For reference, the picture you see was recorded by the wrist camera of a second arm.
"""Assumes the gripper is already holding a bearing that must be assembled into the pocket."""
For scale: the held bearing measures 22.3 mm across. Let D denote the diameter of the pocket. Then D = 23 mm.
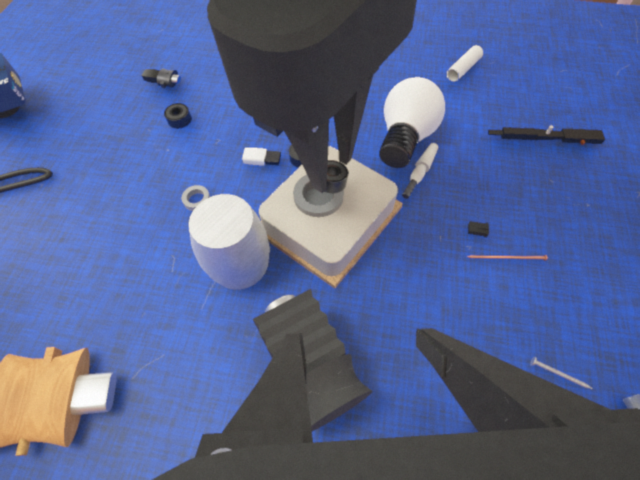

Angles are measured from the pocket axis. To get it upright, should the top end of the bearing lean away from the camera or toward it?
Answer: toward
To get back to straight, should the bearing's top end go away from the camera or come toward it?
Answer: Toward
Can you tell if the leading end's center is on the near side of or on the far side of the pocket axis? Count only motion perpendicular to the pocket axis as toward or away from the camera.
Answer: Near side
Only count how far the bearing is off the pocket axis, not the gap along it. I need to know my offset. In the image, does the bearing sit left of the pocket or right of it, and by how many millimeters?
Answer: Right of it, 8.5 mm
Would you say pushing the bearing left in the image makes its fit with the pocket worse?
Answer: No
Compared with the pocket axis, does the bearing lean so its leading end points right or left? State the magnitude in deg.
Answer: Left, 7°
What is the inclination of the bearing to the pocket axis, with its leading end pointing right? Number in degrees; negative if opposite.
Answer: -7
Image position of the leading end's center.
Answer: (330, 181)
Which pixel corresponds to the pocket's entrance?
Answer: (318, 191)
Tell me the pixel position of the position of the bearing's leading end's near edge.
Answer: (331, 193)
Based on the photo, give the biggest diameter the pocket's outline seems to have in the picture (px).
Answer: 32 px
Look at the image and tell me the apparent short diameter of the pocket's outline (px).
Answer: 26 px
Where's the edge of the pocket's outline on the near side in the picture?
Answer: (318, 204)
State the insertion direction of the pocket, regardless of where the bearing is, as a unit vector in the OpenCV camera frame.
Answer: [0.02, 0.49, 0.87]
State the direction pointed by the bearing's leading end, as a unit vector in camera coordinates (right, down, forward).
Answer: [-0.11, 0.61, 0.78]
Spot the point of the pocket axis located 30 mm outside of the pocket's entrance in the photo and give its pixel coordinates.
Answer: (317, 164)
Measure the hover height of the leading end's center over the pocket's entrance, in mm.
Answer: 13.3 mm
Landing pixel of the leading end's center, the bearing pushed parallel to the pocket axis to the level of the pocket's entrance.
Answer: (330, 193)
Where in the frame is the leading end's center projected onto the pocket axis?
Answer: (317, 180)
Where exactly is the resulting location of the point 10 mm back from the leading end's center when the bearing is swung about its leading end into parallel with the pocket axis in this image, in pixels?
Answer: (330, 172)
